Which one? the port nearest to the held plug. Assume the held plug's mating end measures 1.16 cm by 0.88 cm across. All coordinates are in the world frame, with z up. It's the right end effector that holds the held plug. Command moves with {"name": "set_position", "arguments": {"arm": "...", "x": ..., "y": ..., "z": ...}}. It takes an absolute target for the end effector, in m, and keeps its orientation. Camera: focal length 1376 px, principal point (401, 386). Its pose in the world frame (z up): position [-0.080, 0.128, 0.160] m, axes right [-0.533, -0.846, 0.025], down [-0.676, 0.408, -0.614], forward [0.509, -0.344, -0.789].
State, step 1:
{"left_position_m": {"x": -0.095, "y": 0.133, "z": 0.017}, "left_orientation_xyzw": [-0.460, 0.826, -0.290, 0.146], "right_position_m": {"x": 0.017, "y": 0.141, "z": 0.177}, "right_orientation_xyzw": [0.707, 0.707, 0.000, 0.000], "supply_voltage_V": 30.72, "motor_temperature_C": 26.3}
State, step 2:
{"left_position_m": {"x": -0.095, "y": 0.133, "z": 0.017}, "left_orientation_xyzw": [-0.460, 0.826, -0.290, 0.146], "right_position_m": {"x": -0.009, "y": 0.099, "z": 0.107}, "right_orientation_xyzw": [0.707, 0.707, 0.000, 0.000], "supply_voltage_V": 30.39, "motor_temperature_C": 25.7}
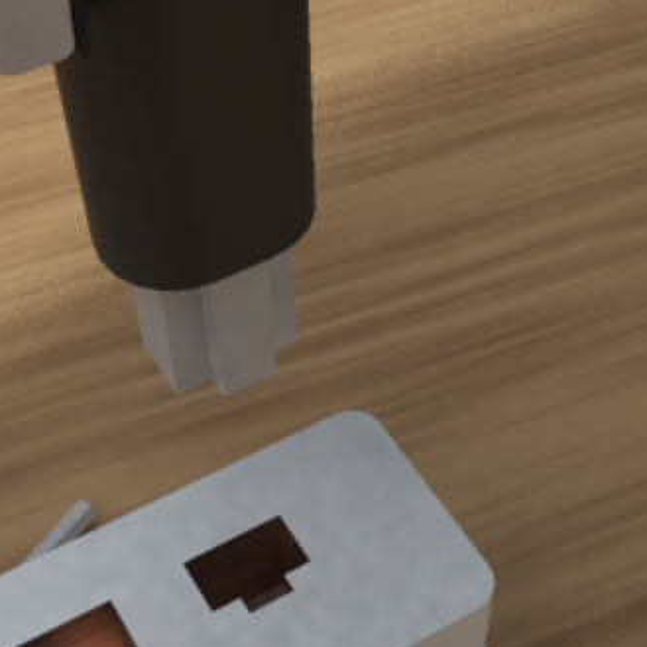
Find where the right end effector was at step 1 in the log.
{"x": 0.017, "y": 0.141, "z": 0.177}
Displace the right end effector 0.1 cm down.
{"name": "set_position", "arguments": {"arm": "right", "x": -0.009, "y": 0.099, "z": 0.106}}
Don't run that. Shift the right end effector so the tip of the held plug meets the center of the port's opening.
{"name": "set_position", "arguments": {"arm": "right", "x": -0.009, "y": 0.099, "z": 0.070}}
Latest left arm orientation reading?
[-0.460, 0.826, -0.290, 0.146]
